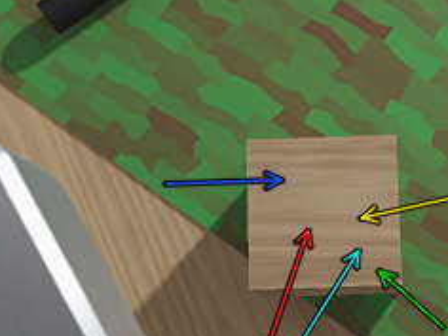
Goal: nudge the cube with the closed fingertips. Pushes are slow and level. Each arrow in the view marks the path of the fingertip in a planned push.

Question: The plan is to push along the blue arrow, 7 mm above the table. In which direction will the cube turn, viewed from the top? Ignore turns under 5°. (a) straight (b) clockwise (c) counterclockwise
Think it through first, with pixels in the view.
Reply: The push goes from (165, 184) to (281, 179).
In the view, it goes mostly right.
The center of mass is at (327, 221). Projected to the push's height, it's at (329, 227).
The push's line passes above the center of mass.
Pushing right, above the center of mass, turns it clockwise.
Answer: b
